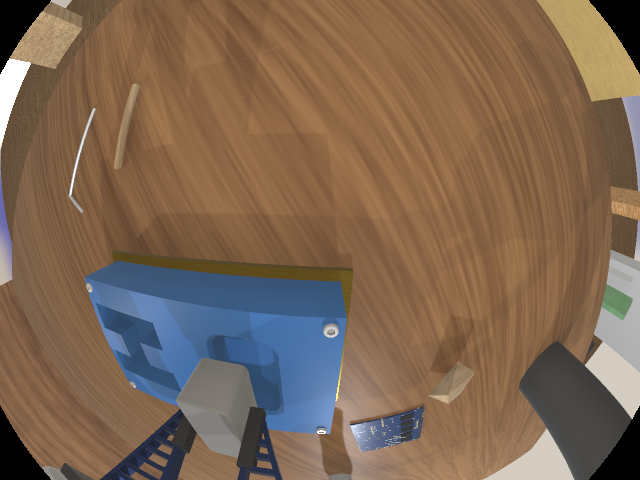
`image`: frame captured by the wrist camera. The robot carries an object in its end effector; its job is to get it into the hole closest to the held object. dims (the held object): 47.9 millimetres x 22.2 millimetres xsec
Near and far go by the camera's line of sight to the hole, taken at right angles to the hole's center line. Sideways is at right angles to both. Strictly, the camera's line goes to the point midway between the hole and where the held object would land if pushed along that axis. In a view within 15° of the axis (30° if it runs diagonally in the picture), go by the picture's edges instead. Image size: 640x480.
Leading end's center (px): (233, 393)
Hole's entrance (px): (247, 382)
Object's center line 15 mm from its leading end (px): (224, 417)
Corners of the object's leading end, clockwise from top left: (202, 357), (245, 365), (260, 420), (225, 413)
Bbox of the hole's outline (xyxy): [207, 335, 281, 414]
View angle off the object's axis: 58 deg
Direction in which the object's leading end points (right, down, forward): [0.01, -0.24, 0.97]
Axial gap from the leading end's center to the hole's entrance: 7.0 mm
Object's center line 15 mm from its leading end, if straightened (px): (224, 417)
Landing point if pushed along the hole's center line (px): (237, 383)

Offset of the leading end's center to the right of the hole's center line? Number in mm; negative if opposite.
-4.4

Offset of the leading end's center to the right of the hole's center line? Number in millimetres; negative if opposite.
-4.4

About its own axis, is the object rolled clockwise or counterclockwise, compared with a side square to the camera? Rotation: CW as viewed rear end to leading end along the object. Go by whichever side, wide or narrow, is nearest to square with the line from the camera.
Counterclockwise

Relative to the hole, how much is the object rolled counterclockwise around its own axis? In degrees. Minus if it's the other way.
1

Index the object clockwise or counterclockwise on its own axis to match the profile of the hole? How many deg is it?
1 deg clockwise

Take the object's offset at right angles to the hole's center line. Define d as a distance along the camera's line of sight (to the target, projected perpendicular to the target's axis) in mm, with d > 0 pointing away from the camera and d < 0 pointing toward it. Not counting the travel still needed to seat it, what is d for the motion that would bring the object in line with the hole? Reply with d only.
-4.5

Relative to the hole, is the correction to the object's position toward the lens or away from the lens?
Toward the lens
